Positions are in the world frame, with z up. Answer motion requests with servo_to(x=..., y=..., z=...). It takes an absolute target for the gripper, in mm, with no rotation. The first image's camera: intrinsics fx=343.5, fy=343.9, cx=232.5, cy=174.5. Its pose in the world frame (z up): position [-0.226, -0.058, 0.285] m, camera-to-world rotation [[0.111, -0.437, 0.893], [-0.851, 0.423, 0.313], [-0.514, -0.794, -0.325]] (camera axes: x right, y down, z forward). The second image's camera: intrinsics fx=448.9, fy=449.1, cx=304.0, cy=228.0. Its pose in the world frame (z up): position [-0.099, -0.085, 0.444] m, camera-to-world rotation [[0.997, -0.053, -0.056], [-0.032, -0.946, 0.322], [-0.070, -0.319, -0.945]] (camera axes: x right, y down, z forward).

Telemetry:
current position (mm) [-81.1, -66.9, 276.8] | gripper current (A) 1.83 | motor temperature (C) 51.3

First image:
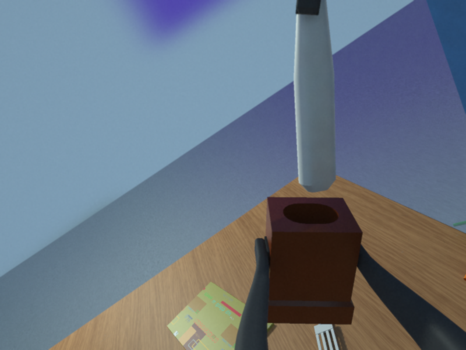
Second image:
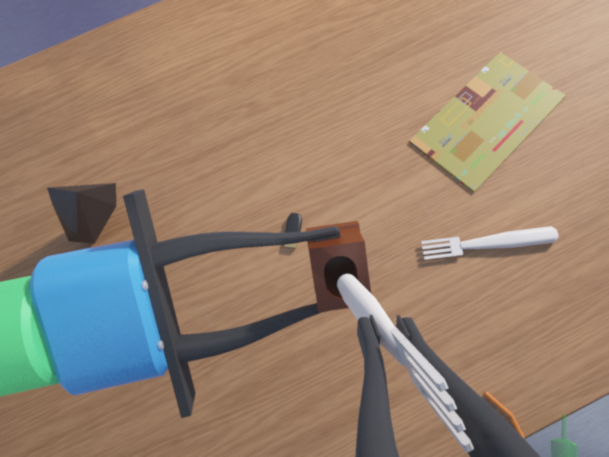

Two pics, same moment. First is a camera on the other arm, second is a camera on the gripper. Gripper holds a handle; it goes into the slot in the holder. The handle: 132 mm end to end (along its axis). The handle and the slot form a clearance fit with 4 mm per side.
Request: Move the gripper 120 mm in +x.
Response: servo_to(x=38.9, y=-66.9, z=276.8)
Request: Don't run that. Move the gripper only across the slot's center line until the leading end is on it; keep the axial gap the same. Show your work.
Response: Now at [-81.1, -66.9, 276.8]
Move by [-2.7, 2.0, 1.3]
x: -81.1 - 2.7 = -83.8
y: -66.9 + 2.0 = -64.9
z: 276.8 + 1.3 = 278.1
Answer: servo_to(x=-83.8, y=-64.9, z=278.1)
